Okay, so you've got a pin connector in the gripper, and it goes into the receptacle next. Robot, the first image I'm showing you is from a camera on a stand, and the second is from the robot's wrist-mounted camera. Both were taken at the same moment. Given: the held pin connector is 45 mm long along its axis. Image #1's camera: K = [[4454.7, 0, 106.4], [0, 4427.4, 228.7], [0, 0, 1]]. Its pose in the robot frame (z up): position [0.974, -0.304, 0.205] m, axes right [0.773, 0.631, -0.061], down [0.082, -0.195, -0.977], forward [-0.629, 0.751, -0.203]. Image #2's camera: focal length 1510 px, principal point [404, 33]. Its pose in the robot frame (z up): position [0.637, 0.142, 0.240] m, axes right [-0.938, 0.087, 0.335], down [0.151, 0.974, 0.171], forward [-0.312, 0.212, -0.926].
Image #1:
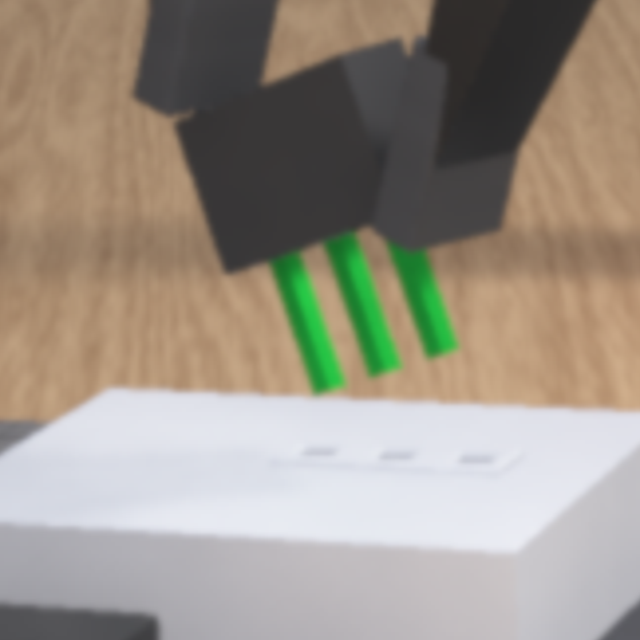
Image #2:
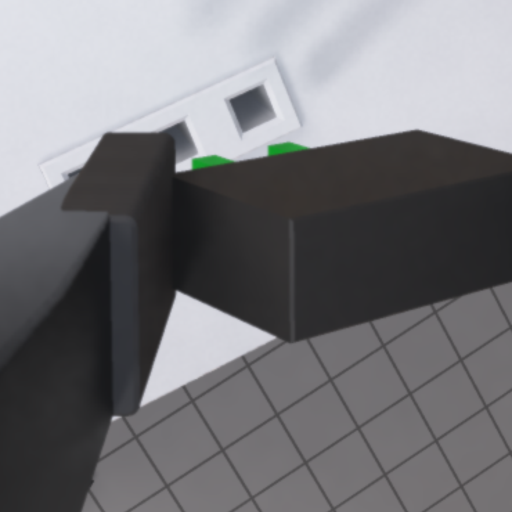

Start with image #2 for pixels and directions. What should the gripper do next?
Tilt the pin connector's tail end 20.5 degrees left, pivoting on its tip. Twist it 22.0 degrees counterclockwise, as seen from its tail end. Shift the pin connector 0.14 cm left. Then push it straight in.
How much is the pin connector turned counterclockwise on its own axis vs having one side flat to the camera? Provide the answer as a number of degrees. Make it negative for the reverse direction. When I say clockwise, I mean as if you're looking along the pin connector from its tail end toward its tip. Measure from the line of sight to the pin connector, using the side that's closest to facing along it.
24.6
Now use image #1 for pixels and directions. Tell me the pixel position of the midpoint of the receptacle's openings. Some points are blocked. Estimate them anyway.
[395, 453]
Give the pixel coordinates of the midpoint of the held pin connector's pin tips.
[386, 373]
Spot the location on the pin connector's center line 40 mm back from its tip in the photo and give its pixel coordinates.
[296, 112]
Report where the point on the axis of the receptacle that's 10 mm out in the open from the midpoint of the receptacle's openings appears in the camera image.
[391, 386]
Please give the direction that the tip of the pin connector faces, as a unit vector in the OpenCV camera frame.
[0.32, 0.95, -0.04]
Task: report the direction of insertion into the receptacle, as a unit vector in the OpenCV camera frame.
[0.06, 0.98, 0.20]
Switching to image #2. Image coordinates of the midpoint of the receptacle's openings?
[175, 146]
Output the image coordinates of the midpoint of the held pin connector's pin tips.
[203, 170]
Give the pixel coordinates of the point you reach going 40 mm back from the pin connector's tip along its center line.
[400, 237]
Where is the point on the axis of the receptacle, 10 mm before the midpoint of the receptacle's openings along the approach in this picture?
[190, 164]
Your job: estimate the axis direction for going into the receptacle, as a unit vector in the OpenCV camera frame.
[-0.34, -0.17, 0.93]
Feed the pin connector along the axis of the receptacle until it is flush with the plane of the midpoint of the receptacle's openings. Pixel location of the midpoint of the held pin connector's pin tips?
[185, 148]
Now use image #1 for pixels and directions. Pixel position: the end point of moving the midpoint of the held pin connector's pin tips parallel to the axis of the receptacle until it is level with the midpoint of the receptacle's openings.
[389, 451]
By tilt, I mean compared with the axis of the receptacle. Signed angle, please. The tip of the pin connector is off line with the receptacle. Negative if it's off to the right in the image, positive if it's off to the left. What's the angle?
-16.1°
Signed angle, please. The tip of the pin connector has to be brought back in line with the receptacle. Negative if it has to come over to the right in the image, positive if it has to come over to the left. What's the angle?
16.1°
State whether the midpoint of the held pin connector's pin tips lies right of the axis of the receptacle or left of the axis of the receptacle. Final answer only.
left
